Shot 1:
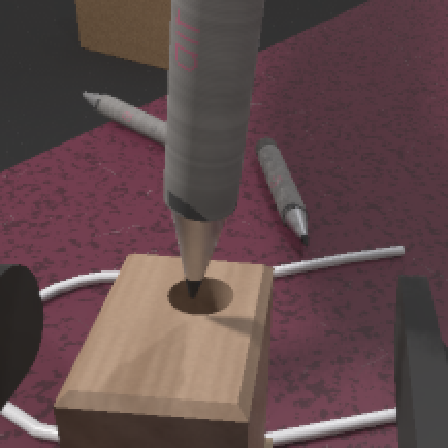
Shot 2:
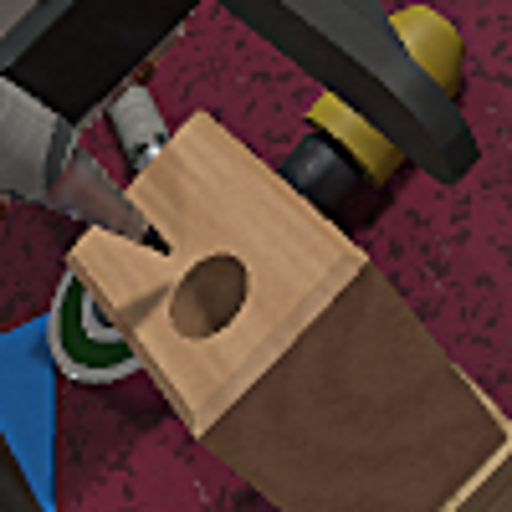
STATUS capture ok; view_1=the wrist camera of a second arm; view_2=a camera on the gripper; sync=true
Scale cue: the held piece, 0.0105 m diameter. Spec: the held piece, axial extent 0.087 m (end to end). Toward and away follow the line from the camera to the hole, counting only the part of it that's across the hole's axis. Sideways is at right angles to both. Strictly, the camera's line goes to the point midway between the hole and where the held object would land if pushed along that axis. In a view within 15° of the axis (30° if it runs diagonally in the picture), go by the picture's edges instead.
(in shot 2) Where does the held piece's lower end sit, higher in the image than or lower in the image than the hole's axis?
higher

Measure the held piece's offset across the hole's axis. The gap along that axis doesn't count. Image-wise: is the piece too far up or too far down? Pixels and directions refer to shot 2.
Too far up

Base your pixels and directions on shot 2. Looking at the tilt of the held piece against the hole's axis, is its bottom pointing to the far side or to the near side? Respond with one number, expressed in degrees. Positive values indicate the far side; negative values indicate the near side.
-10

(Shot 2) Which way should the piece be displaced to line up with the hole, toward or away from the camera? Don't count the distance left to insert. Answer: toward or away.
toward

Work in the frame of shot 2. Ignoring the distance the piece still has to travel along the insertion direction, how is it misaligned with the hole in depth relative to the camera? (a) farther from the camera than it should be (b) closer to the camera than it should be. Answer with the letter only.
a

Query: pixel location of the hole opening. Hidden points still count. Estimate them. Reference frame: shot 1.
(201, 295)

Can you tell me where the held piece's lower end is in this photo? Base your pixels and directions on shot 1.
(192, 296)

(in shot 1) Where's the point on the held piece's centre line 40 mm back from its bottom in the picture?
(211, 74)

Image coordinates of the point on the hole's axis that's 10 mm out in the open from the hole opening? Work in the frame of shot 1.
(200, 246)

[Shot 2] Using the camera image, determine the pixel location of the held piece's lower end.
(169, 251)

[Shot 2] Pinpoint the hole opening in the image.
(208, 296)

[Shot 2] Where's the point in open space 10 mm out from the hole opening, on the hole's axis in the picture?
(162, 253)

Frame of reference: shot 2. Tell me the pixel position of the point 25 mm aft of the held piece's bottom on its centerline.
(14, 141)

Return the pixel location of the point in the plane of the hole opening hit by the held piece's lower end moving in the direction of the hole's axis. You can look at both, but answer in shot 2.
(187, 268)

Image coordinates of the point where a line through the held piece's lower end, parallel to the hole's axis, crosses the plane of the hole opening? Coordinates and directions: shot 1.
(192, 316)

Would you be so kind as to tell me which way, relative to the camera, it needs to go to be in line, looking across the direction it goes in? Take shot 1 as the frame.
Away from the camera

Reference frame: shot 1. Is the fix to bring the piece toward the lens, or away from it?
Away from the lens, 5.9 mm.
